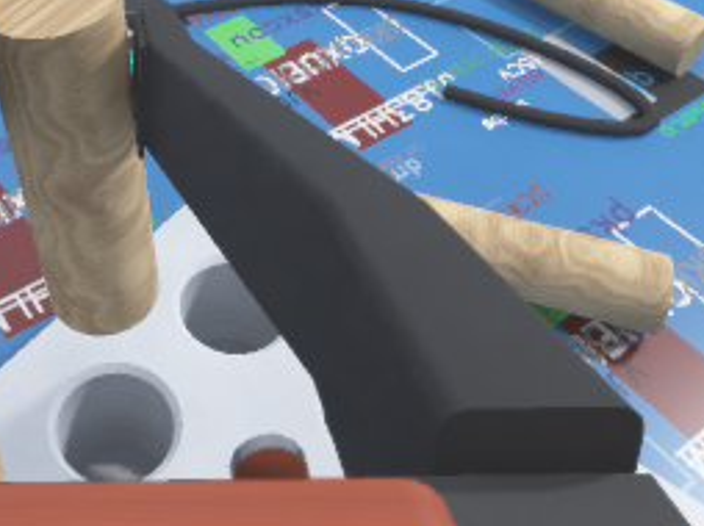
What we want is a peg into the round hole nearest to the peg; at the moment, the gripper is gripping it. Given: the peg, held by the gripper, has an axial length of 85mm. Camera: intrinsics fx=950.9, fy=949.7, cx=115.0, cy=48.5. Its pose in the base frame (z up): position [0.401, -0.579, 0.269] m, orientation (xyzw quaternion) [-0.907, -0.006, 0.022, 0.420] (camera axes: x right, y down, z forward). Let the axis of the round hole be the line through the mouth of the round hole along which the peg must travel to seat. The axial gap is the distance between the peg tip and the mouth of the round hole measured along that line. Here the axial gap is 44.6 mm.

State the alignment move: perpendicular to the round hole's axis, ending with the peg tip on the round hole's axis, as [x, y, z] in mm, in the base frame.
[1.1, -8.7, 0.0]
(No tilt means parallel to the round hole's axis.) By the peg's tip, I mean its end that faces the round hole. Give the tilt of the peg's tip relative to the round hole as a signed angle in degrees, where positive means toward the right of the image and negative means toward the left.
+4°
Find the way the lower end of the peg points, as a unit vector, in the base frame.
[0.07, 0.00, -1.00]
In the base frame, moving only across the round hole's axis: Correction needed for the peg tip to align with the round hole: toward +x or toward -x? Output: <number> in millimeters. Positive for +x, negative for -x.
1
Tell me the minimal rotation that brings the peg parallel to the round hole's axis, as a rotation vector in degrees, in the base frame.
[0, 4, 0]
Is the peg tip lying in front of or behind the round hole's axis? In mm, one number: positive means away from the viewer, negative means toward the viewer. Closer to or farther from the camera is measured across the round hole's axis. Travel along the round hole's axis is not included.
9
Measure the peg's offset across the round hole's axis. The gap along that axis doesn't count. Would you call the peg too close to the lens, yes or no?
No
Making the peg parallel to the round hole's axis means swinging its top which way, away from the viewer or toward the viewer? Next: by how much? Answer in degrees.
0°
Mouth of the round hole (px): (114,422)
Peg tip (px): (104,287)
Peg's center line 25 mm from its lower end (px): (90,216)
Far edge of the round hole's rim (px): (111,369)
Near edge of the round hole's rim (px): (118,481)
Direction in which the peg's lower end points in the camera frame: [0.11, 0.76, 0.64]
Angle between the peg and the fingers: 68°
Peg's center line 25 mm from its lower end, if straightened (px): (99,216)
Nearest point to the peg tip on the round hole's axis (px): (107,320)
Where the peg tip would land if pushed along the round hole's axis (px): (111,390)
